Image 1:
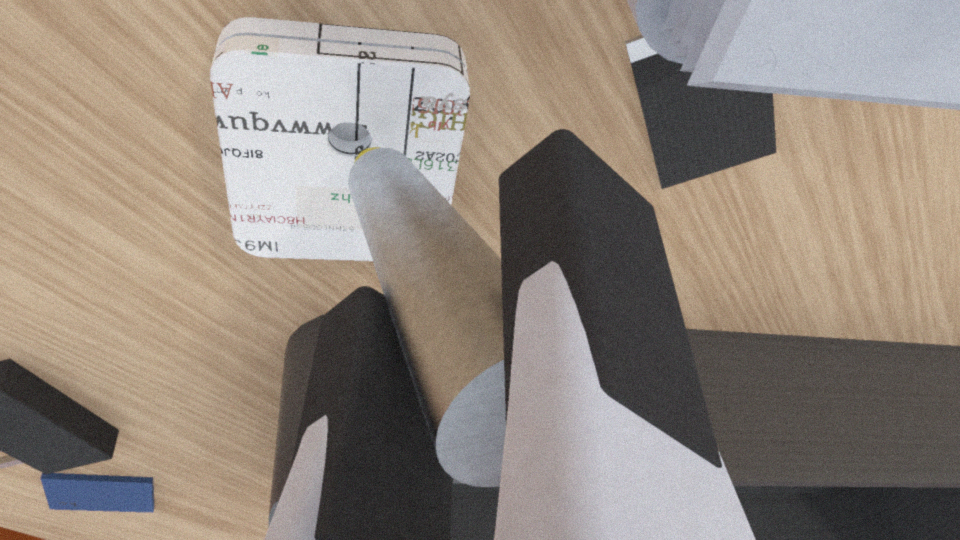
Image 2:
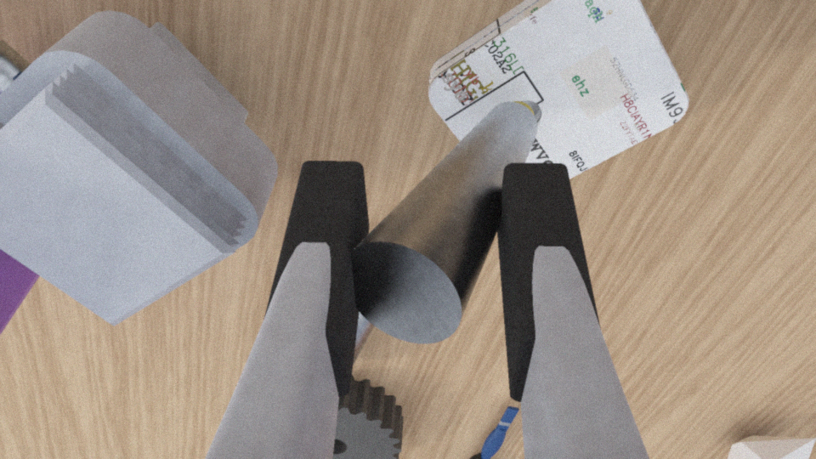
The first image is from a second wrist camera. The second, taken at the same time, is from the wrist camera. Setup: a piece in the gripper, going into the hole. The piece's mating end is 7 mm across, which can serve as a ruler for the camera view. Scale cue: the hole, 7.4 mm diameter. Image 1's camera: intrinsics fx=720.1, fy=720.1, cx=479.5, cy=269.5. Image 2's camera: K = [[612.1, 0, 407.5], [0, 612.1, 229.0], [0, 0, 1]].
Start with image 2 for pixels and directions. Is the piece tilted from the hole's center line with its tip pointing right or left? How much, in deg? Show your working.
Tip at (518, 115)
50 mm back along its center line: (430, 249)
If it were straight, that would be at (549, 274)
The difference has a component of 111.9 px left
At about 6.44 px/mm, that's 111.9 / 6.44 = 17.4 mm
Its rear end leans asin(17.4 / 50) = 20° that way, so its tip points right
Final answer: 20 degrees right

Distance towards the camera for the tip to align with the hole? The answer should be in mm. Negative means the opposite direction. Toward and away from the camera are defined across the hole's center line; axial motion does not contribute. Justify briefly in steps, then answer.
Image 2: tip at (518, 115), hole at (525, 115)
Image 1: tip at (373, 165), hole at (349, 140)
Let g be the gap along the axis, d the offset away from image 2's camera, and s the offset to the right in image 2
s ≈ -1.3 mm
In image 2 it looks -0.4 mm out along the axis: 0.49 g + 0.87 d + 0.01 s = -0.4
In image 1 it looks 3.8 mm out along the axis: 0.64 g - 0.26 d + 0.72 s = 3.8
Solving: g = 5.9 mm, d = -3.8 mm
Final answer: -3.8

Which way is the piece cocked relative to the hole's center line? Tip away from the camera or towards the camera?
Away

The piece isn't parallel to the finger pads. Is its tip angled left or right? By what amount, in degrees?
22 degrees right
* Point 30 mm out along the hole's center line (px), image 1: (344, 275)
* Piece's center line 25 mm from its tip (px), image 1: (418, 241)
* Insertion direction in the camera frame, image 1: [-0.09, -0.76, 0.64]
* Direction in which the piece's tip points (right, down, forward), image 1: [-0.36, -0.53, 0.76]
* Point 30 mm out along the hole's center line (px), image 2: (541, 193)
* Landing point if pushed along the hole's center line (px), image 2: (516, 102)
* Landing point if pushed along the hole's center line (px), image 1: (373, 142)
